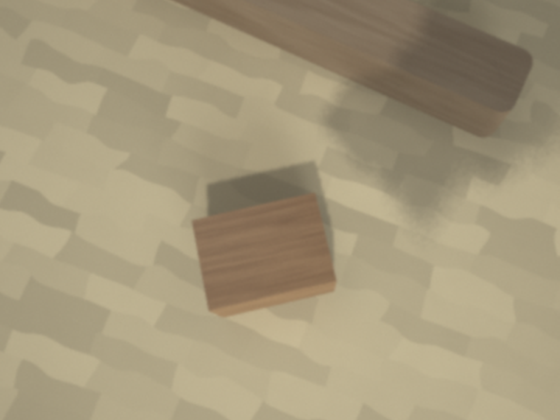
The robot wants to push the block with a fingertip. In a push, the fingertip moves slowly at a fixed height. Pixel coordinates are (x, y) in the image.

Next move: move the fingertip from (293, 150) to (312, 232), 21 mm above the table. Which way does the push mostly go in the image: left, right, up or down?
down

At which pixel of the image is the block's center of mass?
(267, 258)

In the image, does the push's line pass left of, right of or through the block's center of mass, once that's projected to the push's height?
Right of it

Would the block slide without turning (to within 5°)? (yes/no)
no
